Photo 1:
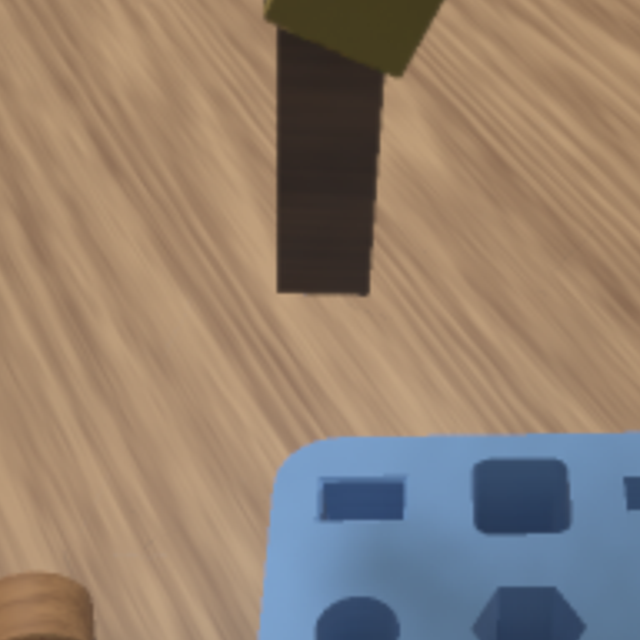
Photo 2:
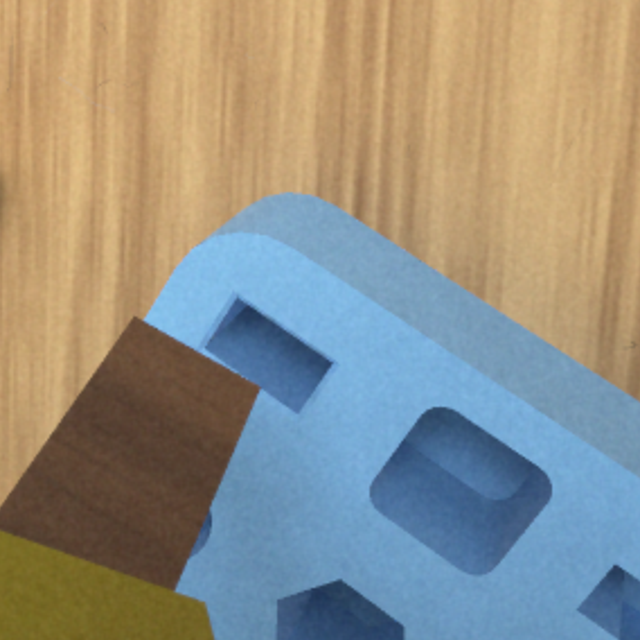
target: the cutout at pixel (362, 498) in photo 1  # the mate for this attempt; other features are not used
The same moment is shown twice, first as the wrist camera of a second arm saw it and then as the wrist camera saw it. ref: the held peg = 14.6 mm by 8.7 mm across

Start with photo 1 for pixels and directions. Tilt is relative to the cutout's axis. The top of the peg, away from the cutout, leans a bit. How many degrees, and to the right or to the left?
6° to the right
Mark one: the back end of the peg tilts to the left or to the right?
right
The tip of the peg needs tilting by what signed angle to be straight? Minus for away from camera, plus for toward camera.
+2°
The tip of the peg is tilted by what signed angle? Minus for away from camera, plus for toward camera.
-2°
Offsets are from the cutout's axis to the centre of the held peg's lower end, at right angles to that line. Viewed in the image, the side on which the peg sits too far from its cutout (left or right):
Left
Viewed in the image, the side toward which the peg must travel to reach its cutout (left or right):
Right
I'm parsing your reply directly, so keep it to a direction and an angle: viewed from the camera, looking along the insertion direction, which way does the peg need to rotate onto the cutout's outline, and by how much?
clockwise 4°
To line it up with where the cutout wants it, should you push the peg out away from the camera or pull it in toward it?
Pull in
